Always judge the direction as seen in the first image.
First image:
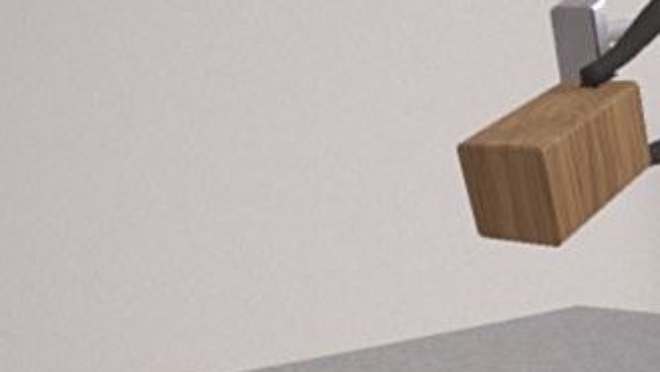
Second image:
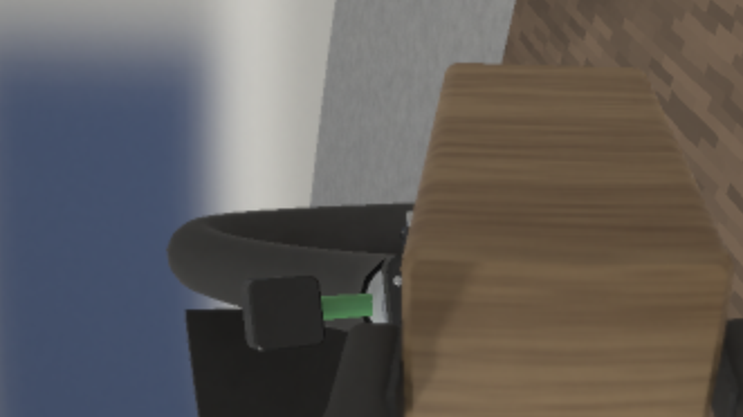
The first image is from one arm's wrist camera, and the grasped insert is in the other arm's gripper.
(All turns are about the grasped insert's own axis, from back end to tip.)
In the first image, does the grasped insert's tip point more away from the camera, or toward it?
toward
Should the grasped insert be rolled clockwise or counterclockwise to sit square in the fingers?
clockwise
